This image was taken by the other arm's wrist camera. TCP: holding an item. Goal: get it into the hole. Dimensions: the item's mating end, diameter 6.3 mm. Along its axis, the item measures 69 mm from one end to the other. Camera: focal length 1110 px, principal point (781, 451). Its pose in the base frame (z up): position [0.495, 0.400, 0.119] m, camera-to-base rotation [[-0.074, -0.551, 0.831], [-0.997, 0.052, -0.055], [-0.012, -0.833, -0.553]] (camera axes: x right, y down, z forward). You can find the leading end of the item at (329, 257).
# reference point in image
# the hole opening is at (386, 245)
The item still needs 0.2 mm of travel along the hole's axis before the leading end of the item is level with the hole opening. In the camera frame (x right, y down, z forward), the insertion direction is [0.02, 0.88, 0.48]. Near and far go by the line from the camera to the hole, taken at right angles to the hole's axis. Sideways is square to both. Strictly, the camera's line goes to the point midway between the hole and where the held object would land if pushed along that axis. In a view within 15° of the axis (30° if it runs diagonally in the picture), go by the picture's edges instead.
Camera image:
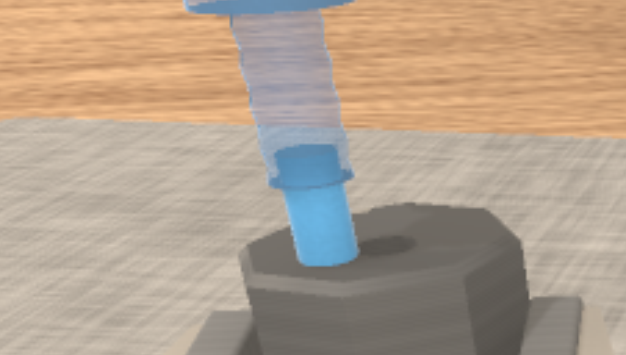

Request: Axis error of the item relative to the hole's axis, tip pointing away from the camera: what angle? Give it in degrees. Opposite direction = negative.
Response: 0

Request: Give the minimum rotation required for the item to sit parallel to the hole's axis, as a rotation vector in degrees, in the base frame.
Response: [0, 0, 0]

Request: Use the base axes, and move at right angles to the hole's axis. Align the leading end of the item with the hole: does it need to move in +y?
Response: No

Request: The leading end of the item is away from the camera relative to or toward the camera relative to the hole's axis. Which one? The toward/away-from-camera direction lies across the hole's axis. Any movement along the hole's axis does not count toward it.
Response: Toward

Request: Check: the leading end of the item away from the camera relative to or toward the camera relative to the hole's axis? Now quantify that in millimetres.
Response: Toward, 2 mm

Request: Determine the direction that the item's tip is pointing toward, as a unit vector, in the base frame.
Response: [-0.08, 0.00, -1.00]
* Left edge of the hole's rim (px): (353, 250)
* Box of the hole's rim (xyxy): [353, 236, 418, 255]
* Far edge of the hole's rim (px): (383, 237)
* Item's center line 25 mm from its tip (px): (276, 18)
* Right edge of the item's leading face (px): (359, 253)
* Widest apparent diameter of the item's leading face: 60 px
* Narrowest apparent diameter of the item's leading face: 17 px
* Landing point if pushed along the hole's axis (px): (329, 259)
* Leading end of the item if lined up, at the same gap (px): (385, 244)
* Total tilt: 0°
